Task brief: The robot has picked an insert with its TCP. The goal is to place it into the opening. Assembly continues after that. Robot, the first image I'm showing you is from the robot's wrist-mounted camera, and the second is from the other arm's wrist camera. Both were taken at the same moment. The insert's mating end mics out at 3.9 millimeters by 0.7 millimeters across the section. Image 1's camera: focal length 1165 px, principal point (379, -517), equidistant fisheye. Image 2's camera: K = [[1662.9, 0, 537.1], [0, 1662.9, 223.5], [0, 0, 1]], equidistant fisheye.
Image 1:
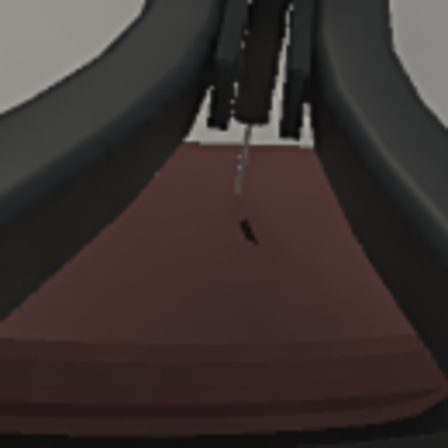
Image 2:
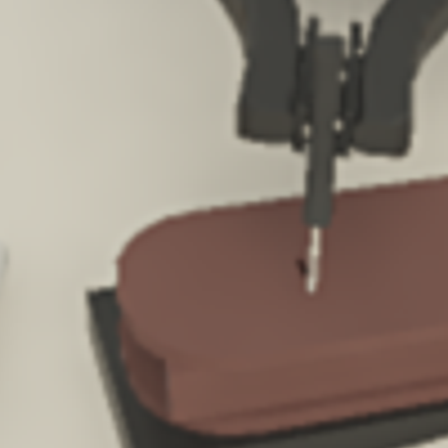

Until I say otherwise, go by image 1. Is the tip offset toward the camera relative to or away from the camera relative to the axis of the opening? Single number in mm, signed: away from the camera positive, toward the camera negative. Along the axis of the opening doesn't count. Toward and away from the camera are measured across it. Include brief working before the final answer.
Image 1: tip at (238, 183), opening at (247, 231)
Image 2: tip at (312, 285), opening at (302, 266)
Let g be the gap along the axis, d the offset away from image 1's camera, and s the offset to the right in image 1
s ≈ -2.0 mm
In image 1 it looks 5.1 mm out along the axis: 0.82 g + 0.58 d + 0.01 s = 5.1
In image 2 it looks -2.5 mm out along the axis: 0.82 g - 0.57 d + 0.06 s = -2.5
Solving: g = 1.6 mm, d = 6.5 mm
Answer: 6.5
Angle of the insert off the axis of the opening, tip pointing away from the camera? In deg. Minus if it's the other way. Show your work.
If it were straight, the insert would be seen about 57° from end-on
It's seen about 52° from end-on
Its tail end leans 57 - 52 = 5° toward the camera, so its tip points away from the camera
Answer: 5
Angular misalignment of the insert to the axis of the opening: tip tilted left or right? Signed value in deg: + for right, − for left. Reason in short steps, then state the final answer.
Tip at (238, 183)
20 mm back along its center line: (264, 36)
If it were straight, that would be at (273, 30)
The difference has a component of 7.3 px left
At about 9.79 px/mm, that's 7.3 / 9.79 = 0.7 mm
Its tail end leans asin(0.7 / 20) = 2° that way, so its tip points right
Answer: 2
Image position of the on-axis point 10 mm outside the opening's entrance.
(265, 156)
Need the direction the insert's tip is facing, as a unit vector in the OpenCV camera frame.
[-0.18, 0.98, 0.06]
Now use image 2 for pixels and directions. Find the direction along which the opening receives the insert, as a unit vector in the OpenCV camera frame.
[-0.09, 0.83, 0.54]
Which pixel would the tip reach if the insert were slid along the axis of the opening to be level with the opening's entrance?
(312, 295)
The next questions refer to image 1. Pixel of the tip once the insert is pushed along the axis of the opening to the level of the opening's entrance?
(236, 195)
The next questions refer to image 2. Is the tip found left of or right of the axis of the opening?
Right
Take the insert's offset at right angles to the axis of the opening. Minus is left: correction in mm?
-1.4 mm
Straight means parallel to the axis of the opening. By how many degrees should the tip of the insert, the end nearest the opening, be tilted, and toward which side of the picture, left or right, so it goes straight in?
3° to the right
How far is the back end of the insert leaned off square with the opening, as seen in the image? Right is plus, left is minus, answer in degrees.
3°
